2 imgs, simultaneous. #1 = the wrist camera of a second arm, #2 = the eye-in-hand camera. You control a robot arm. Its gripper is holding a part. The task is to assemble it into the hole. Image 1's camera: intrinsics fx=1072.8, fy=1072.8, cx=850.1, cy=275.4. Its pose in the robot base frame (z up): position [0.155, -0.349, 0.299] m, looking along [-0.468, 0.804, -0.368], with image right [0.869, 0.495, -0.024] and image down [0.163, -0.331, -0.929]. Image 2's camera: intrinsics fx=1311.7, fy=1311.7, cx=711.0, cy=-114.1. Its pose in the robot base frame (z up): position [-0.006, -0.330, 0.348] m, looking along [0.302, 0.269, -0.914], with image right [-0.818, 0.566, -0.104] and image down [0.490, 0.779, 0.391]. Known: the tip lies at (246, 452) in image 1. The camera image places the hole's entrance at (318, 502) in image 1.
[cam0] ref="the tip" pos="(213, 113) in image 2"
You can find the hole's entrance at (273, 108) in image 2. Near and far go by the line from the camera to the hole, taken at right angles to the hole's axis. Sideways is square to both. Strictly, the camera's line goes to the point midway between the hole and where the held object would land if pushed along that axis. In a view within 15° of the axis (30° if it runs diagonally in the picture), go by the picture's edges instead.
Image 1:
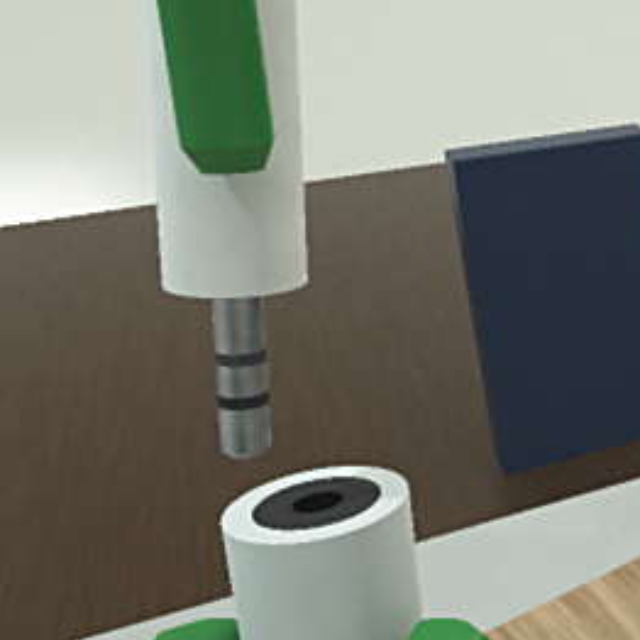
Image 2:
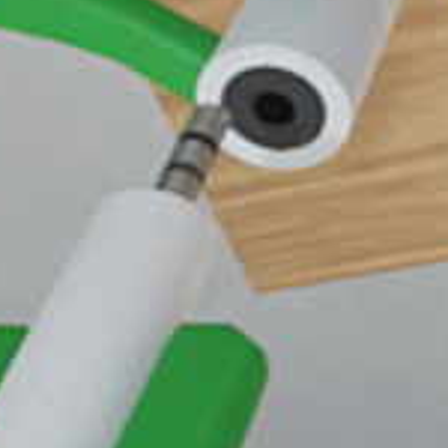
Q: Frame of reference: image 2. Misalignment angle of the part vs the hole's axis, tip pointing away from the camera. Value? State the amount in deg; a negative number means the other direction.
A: -4

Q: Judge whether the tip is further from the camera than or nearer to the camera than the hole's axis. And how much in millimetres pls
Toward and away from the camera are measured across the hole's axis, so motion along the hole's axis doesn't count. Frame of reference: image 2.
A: nearer, 2 mm
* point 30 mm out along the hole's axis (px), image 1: (269, 153)
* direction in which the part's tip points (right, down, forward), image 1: [-0.07, 0.97, 0.22]
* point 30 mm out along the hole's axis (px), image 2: (150, 357)
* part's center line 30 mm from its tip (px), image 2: (71, 409)
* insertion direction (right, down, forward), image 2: [0.01, -0.46, 0.89]
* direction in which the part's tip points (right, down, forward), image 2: [0.00, -0.53, 0.85]
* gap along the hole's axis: 7 mm
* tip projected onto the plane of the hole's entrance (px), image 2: (238, 70)
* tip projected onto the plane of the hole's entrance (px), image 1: (258, 526)

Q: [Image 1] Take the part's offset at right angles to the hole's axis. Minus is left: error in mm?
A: -5 mm

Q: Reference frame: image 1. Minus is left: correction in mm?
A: 5 mm
